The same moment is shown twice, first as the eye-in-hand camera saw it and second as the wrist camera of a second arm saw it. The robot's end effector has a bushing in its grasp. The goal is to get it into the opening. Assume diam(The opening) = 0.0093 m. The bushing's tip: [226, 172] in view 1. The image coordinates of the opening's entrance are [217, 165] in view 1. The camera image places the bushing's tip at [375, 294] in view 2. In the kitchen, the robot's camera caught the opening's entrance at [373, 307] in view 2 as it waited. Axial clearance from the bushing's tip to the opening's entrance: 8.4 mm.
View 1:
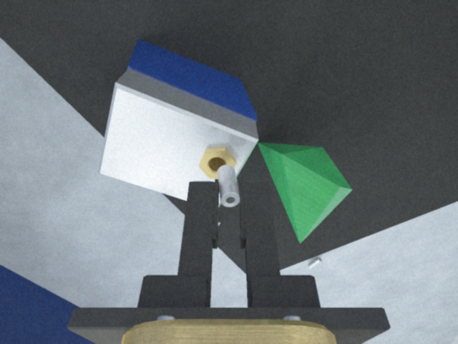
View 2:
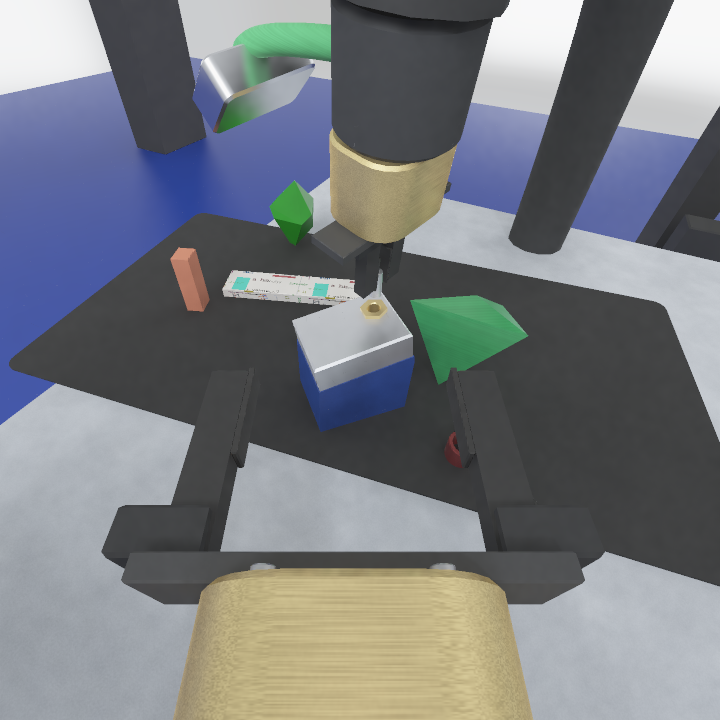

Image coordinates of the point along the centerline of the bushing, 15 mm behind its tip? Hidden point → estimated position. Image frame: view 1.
[229, 192]
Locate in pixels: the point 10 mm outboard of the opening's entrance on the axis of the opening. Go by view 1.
[216, 177]
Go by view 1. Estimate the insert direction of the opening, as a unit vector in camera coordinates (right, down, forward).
[0.00, -0.60, 0.80]
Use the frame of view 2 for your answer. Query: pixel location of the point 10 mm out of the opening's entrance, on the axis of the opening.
[372, 297]
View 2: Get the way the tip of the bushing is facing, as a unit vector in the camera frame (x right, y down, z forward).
[0.01, 0.68, 0.73]
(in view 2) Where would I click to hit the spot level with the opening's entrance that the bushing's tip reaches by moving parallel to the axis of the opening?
[376, 302]
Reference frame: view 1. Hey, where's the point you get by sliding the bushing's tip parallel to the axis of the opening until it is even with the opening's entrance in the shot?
[226, 162]
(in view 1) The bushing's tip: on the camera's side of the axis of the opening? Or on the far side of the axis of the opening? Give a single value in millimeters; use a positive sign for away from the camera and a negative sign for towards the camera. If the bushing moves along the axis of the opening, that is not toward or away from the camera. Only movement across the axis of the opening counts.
-2.2
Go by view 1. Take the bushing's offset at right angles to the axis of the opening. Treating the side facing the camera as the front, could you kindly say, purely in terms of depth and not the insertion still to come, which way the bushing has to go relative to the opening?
Toward the back
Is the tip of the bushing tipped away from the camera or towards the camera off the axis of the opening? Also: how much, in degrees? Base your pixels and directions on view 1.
Towards, 2°
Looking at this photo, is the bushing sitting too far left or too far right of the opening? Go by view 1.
It's sitting too far right.
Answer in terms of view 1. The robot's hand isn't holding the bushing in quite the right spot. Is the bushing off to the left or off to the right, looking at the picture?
It's off to the right.
